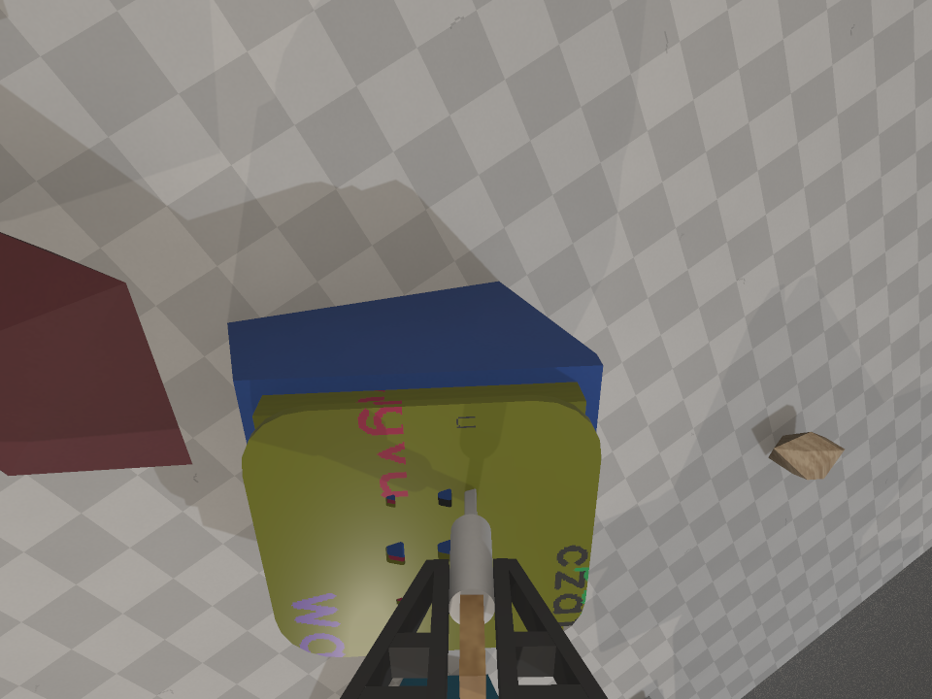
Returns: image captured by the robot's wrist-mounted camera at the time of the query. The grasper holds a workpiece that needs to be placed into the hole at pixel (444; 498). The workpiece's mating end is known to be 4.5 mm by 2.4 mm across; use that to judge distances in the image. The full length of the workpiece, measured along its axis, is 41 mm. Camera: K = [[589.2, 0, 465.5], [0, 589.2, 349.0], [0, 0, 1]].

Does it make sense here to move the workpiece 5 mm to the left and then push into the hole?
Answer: Not yet. Tilt the workpiece's rear end 4° to the right, pivoting on its tip. Then make that move, and slide it straight in.
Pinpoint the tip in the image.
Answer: (470, 496)
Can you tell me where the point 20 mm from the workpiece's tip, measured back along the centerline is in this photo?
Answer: (471, 575)
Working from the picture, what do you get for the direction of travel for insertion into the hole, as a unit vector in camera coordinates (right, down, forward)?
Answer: [-0.06, -0.45, 0.89]
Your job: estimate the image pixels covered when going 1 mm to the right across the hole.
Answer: 4.9
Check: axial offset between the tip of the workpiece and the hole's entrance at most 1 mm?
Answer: Yes
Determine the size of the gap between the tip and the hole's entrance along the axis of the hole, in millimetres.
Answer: 0 mm
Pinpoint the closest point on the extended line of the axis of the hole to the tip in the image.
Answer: (444, 499)
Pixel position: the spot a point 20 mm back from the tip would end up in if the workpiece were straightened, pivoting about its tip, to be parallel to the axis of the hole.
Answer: (478, 572)
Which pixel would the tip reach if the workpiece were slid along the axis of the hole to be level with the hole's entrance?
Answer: (470, 496)
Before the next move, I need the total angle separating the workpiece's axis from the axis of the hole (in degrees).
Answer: 4°
